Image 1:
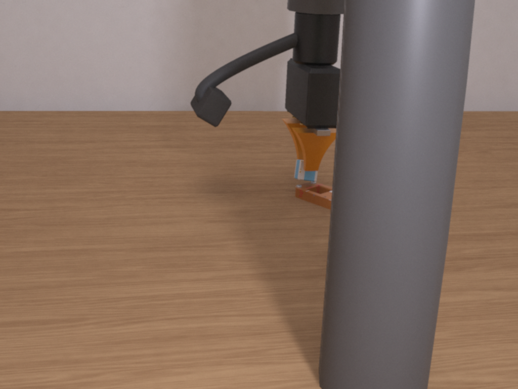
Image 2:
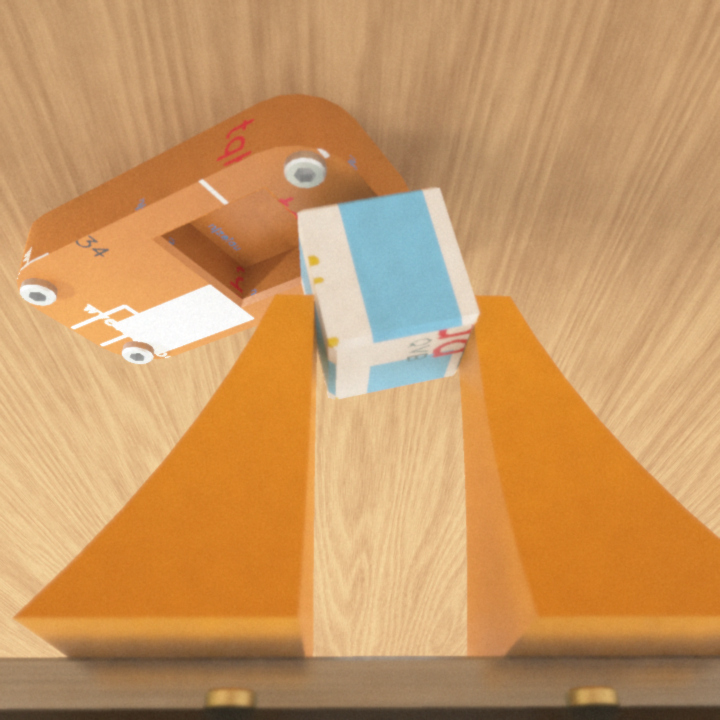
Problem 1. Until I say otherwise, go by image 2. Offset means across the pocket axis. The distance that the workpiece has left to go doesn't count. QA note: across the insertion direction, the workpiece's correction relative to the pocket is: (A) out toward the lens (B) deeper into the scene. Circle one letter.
B

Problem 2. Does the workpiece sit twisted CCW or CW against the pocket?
It sits twisted 33° CW.

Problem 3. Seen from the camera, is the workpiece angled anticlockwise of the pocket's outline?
No

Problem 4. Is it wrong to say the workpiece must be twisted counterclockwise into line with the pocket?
No

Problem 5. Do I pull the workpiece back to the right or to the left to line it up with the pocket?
left

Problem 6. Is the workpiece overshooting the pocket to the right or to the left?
right

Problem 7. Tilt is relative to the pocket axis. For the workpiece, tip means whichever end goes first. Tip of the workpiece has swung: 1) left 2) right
1

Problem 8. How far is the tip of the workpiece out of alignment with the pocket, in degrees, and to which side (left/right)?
13 degrees, left

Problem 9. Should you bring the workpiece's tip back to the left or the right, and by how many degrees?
The right, 13°

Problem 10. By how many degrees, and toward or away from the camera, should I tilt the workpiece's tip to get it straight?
8 degrees, away from the camera.
